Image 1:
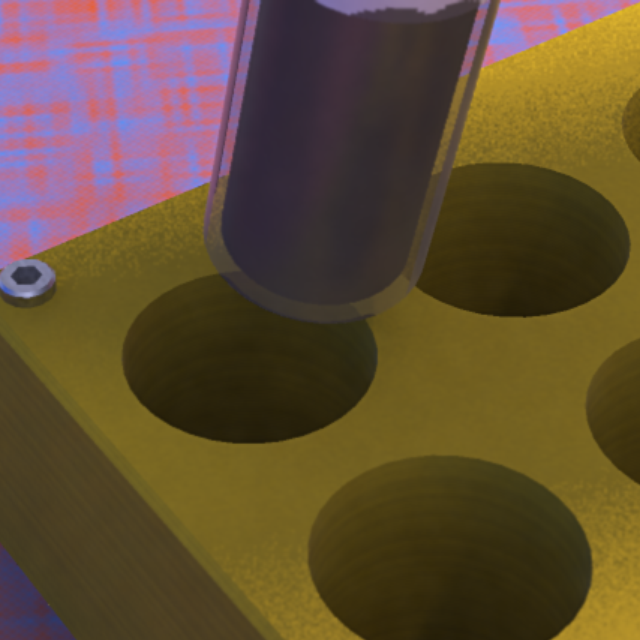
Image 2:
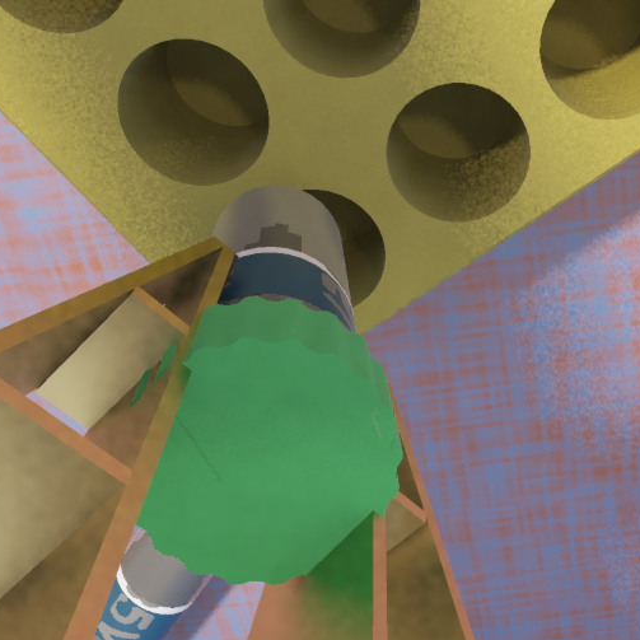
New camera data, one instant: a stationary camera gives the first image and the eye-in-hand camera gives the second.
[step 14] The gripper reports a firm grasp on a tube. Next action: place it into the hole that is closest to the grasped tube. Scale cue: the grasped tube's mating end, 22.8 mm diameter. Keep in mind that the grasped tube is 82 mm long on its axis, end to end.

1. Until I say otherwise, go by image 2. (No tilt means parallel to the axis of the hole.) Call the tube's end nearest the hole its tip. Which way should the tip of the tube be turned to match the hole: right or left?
Right

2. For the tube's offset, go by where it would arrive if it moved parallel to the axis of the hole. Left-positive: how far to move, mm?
-7 mm

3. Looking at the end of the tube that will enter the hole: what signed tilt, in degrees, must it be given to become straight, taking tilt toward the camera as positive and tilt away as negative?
10°

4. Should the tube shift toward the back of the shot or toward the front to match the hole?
Toward the back
